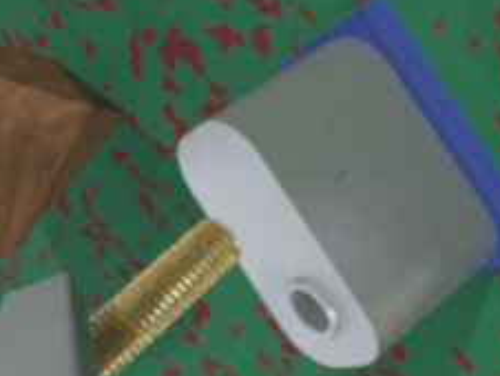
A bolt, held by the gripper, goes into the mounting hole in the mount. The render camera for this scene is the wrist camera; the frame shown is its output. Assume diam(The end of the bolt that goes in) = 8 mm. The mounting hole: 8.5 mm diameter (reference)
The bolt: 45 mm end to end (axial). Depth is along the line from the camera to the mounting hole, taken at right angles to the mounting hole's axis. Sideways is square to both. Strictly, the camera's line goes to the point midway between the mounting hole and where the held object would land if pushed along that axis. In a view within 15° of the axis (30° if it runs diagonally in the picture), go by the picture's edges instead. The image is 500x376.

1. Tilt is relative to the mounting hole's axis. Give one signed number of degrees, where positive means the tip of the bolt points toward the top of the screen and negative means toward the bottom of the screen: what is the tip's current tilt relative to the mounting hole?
5

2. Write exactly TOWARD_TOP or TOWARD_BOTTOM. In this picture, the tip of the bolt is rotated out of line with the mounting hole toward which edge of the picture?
TOWARD_TOP

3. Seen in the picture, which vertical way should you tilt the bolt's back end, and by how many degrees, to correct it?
Up, 5°

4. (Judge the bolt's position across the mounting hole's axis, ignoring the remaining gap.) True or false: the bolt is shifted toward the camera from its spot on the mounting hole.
True

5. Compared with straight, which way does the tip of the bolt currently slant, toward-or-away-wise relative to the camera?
Away from the camera

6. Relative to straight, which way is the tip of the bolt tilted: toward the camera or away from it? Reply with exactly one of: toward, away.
away

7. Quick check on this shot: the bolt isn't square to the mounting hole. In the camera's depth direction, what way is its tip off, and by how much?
Away from the camera, 3°

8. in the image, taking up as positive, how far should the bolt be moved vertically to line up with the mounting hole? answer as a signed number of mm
-16.8 mm
